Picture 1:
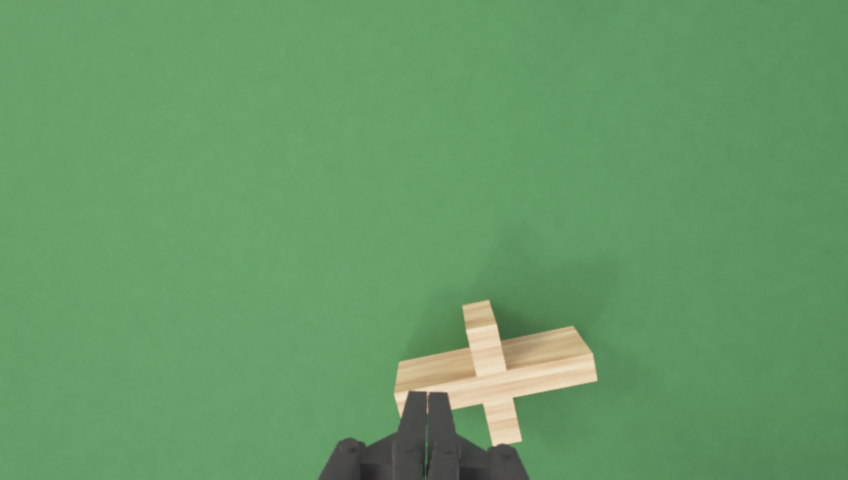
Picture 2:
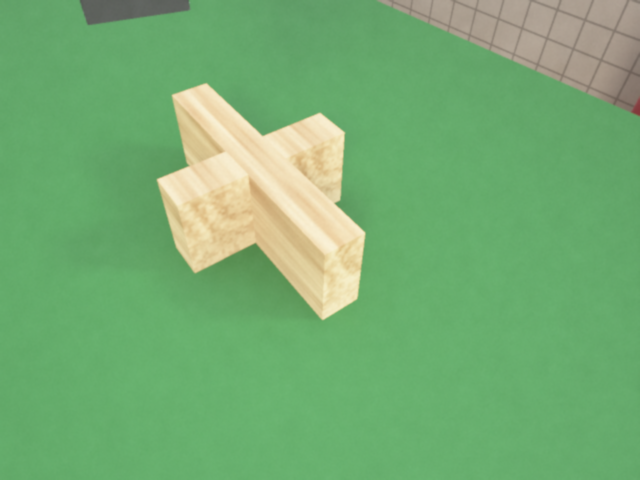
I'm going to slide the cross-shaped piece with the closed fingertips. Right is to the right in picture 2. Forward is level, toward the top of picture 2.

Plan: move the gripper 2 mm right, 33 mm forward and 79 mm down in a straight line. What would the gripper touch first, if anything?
The cross-shaped piece
